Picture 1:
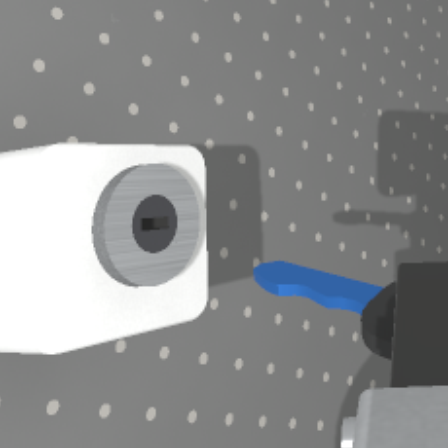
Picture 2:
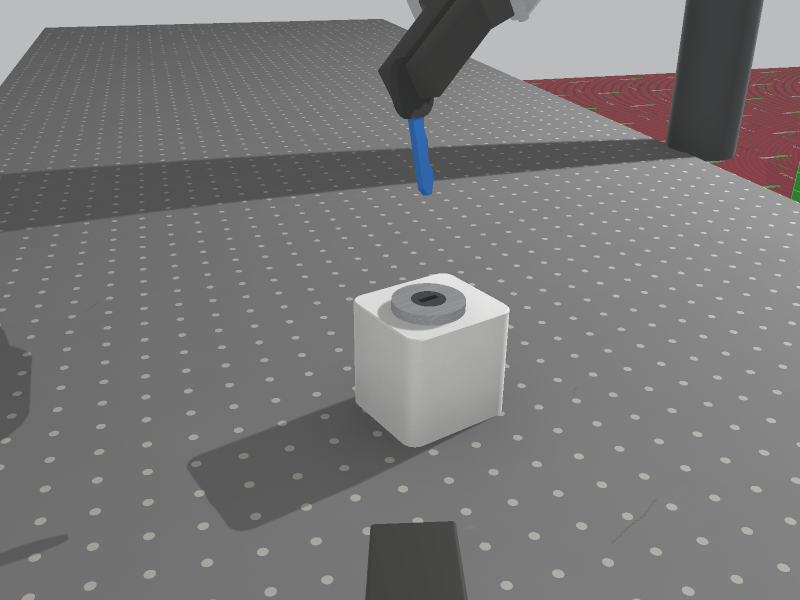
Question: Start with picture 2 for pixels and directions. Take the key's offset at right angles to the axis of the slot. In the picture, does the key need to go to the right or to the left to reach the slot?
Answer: It needs to go to the right.
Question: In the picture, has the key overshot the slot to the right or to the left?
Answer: It has overshot to the left.
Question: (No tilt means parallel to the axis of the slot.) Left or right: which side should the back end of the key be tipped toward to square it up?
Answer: Right
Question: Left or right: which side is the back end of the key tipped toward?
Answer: Left
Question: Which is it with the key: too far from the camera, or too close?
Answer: Too far from the camera, 13.3 mm.
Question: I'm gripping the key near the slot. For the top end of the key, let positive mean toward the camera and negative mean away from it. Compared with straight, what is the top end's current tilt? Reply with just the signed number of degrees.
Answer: -10
